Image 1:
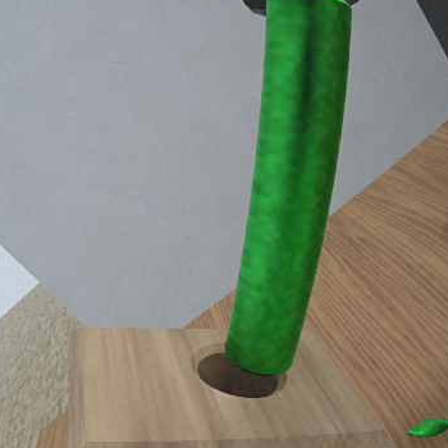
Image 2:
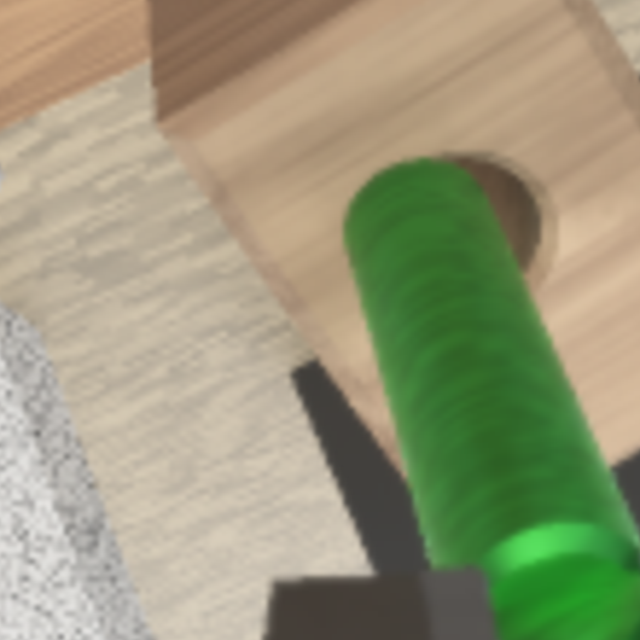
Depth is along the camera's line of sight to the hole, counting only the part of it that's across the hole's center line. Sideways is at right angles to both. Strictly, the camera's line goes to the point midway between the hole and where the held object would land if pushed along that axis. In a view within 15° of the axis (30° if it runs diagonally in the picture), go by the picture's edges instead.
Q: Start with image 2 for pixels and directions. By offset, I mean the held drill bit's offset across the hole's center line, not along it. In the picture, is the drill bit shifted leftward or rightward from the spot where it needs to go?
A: It's shifted leftward.

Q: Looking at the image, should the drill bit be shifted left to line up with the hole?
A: No

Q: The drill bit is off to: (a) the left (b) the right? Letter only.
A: a

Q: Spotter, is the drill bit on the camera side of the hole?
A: Yes

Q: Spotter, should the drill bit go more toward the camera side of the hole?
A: No

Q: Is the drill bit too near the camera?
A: Yes
